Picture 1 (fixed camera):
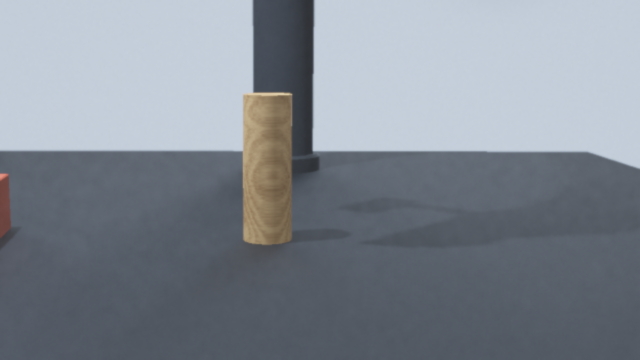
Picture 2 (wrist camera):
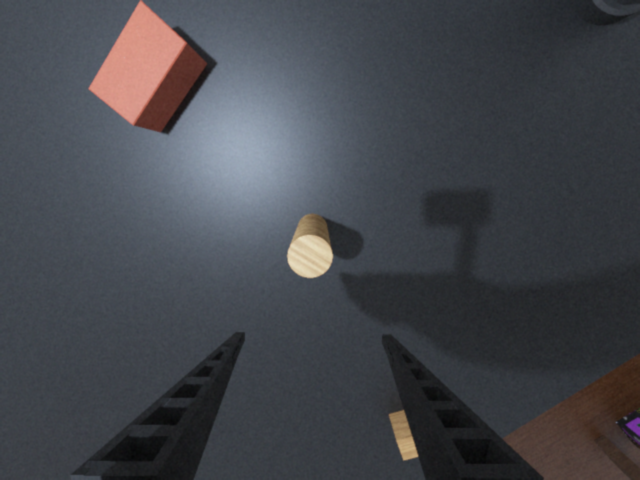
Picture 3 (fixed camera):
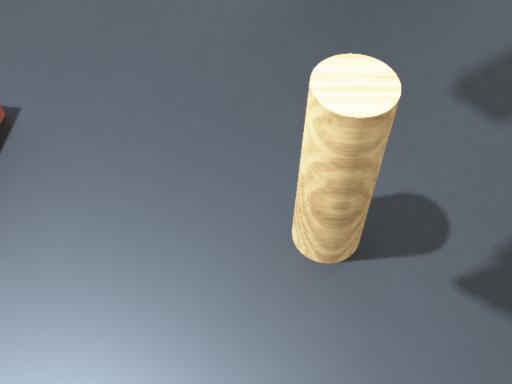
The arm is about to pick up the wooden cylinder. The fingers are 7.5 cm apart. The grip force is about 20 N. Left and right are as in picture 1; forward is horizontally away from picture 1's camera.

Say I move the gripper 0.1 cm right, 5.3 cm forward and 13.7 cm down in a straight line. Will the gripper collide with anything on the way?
Yes.
